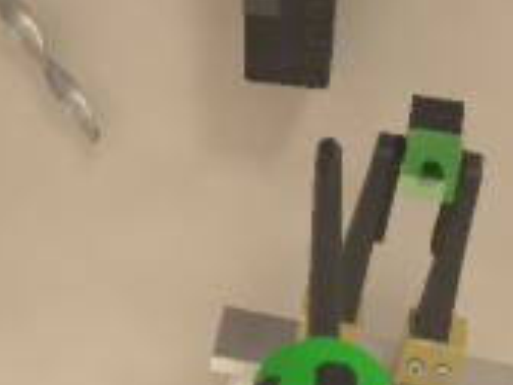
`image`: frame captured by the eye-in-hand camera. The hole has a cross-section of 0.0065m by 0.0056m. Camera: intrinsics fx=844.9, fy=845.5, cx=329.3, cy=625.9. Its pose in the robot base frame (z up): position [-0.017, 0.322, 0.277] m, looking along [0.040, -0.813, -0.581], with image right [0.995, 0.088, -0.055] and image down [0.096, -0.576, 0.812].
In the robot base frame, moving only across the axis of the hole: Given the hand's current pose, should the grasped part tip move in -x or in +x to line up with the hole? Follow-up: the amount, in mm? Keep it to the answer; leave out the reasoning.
+x, 22 mm
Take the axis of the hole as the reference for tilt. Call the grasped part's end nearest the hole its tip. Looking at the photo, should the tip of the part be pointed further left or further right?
It should be pointed further right.
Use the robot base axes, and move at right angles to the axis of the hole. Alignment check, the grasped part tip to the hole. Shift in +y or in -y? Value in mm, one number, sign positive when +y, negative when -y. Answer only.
-2
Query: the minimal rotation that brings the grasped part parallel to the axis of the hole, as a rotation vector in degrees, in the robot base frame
[2, -5, 0]
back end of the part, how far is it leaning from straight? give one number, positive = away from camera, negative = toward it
-2°
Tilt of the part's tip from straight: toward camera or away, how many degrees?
Away, 2°
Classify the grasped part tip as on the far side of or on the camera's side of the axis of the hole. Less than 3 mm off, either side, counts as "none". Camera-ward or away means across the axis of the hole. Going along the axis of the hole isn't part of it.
none
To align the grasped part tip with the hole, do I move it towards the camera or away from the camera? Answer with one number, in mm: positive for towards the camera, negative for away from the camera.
-2
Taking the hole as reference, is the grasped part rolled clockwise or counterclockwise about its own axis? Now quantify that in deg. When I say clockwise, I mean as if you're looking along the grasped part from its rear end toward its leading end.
counterclockwise, 15°
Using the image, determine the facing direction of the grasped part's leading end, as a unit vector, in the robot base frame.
[-0.04, -0.03, -1.00]
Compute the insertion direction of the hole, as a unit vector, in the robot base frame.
[0.05, 0.00, -1.00]
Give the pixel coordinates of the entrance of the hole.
[430, 174]
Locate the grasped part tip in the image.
[328, 149]
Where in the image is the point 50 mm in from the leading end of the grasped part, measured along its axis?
[325, 277]
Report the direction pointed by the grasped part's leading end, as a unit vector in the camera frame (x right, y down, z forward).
[0.01, -0.80, 0.60]
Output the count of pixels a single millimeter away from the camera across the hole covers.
4.7
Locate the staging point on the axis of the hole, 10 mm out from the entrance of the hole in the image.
[428, 198]
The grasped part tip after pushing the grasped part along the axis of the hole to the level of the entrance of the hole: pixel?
[328, 148]
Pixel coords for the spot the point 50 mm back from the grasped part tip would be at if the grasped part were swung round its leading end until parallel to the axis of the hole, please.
[299, 281]
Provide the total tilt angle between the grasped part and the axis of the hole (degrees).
5°
